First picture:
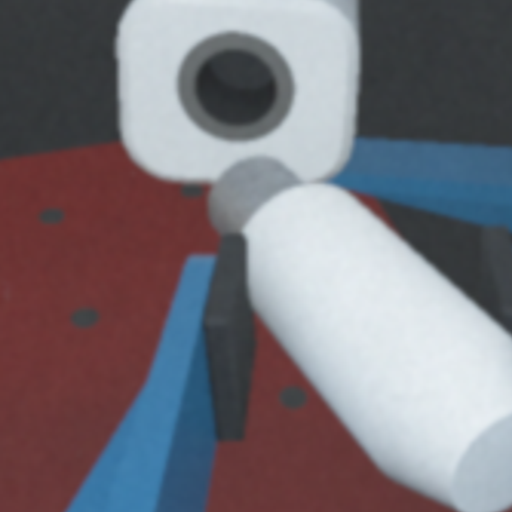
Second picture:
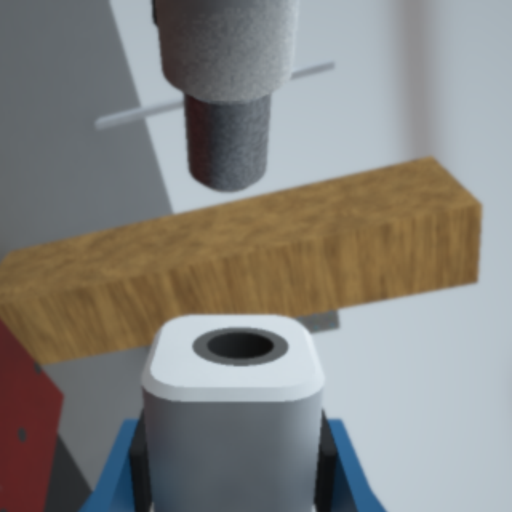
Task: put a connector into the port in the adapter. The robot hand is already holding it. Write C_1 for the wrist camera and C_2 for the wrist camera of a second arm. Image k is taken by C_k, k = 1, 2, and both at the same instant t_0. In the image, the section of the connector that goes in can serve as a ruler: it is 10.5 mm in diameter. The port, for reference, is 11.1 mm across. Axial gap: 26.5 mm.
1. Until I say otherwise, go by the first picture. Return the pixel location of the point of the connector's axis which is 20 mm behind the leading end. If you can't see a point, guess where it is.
[329, 279]
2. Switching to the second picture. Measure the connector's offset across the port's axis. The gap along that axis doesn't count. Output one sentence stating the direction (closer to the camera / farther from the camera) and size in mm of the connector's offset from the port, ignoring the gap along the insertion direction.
The connector is 4 mm closer to the camera.
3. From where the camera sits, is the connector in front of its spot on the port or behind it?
in front
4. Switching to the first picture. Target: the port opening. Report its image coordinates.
[236, 88]
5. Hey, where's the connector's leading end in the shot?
[246, 192]
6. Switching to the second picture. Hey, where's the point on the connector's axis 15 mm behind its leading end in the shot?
[227, 56]
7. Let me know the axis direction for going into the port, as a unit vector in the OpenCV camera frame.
[0.00, 0.88, 0.47]
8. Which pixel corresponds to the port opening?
[240, 345]
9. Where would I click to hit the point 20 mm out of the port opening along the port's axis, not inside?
[241, 220]
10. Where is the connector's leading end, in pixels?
[227, 176]
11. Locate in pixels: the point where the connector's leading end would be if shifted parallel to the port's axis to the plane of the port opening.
[228, 354]
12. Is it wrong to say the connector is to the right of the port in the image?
Yes
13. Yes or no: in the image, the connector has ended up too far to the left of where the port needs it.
Yes
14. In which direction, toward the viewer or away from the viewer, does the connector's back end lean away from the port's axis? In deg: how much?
28.3 degrees toward
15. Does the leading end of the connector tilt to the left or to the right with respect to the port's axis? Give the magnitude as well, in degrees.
0.6 degrees left
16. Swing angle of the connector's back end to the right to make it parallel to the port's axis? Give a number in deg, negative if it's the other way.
-0.6
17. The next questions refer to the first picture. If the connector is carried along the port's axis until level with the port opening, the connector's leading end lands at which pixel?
[264, 103]
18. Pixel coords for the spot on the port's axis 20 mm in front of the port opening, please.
[219, 150]
